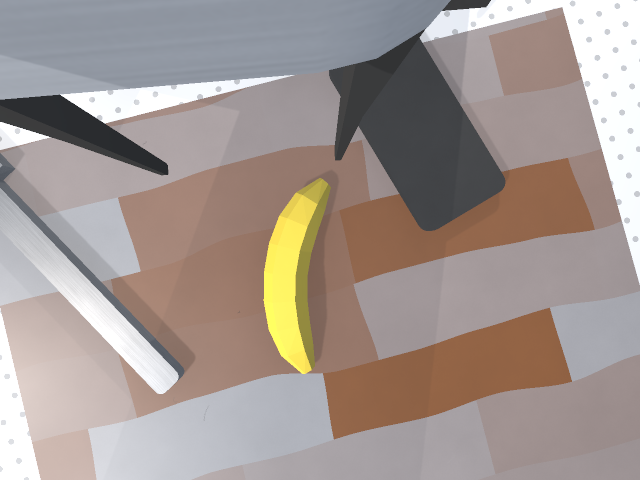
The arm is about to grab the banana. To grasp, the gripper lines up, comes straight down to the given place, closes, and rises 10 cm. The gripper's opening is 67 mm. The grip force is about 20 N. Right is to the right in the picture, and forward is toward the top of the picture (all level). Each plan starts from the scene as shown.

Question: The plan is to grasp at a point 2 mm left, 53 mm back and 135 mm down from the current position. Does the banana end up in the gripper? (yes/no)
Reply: yes

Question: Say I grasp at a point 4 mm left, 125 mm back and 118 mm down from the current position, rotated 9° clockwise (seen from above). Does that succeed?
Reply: No.

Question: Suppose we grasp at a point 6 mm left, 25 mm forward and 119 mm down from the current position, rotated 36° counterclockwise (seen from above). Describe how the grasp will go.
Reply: The fingers miss it, and close on air.
